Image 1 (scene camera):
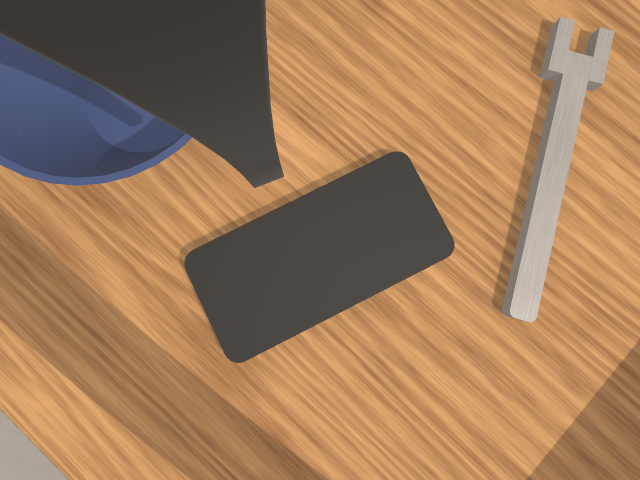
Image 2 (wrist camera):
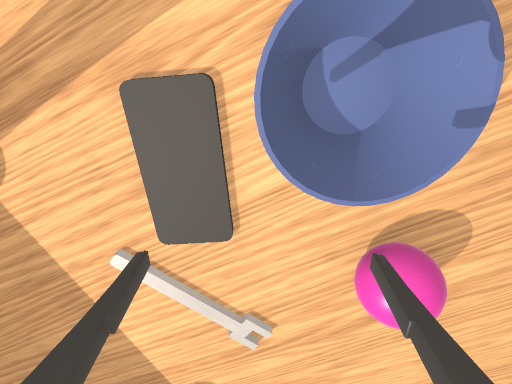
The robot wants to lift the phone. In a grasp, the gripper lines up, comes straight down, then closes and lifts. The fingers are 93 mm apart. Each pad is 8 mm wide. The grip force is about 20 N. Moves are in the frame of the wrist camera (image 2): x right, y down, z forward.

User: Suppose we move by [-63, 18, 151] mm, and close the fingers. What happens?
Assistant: A finger catches its edge, and pushes it aside.

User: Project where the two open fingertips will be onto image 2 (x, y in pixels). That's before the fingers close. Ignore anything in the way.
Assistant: [140, 240] and [239, 241]
